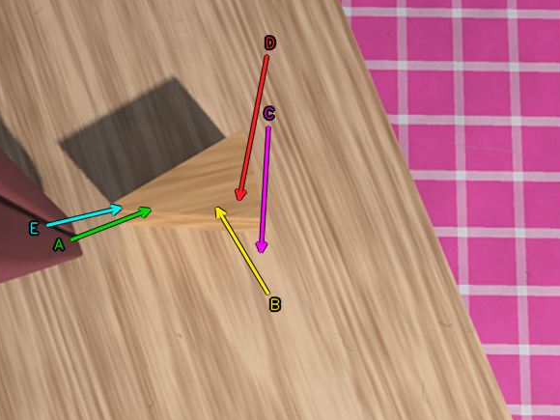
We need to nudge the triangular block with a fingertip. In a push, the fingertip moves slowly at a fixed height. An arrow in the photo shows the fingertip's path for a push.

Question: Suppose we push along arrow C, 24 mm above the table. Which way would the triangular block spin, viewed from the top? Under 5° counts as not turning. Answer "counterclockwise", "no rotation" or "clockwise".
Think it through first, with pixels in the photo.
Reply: The push goes from (268, 127) to (261, 251).
In the photo, it goes mostly down.
The center of mass is at (208, 196).
The push's line passes right of the center of mass.
Pushing down, right of the center of mass, turns it clockwise.
Answer: clockwise
